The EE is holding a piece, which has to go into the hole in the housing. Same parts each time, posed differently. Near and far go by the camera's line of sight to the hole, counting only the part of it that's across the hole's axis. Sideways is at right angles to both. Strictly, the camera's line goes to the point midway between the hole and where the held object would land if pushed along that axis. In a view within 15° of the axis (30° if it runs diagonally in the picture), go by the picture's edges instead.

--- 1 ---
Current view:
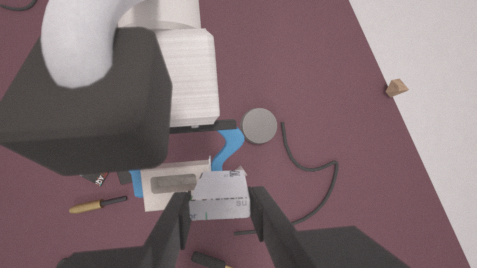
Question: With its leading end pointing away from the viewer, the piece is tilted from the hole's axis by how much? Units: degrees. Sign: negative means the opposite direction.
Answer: -3
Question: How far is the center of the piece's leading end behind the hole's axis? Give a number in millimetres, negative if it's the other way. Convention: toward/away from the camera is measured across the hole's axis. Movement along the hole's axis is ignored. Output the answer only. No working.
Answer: -14.3
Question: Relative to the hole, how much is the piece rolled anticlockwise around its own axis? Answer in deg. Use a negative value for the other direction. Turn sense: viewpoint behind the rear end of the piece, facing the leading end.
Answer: -2
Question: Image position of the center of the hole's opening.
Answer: [173, 183]
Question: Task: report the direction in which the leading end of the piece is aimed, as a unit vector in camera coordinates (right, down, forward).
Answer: [-0.03, -0.14, 0.99]
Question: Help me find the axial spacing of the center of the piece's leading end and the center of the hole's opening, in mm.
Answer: 1.8 mm

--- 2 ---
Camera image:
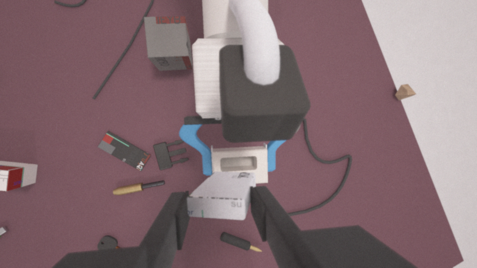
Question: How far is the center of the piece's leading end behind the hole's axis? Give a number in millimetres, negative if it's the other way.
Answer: 0.6
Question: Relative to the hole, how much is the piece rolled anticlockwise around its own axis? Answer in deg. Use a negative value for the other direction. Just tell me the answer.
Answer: 0
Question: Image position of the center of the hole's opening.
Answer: [238, 163]
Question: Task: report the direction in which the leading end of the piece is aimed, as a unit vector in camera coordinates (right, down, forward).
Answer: [0.20, -0.11, 0.97]
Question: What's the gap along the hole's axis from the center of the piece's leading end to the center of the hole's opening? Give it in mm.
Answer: Hard to tell from this far: roughly 24 to 42 mm. A closer look would settle it.

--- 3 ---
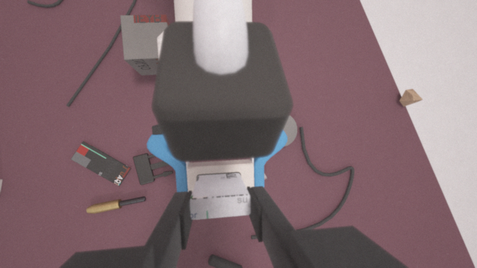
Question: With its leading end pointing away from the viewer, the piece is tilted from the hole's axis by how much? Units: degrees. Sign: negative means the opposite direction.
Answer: 0
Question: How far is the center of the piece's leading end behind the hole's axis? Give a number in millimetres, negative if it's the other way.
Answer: 0.0
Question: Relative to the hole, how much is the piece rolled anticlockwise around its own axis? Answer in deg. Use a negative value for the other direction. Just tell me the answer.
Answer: 0
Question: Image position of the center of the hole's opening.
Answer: [219, 181]
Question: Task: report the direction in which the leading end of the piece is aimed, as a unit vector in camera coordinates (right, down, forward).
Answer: [-0.11, -0.06, 0.99]
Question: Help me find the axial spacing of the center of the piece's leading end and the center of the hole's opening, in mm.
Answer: 0.3 mm
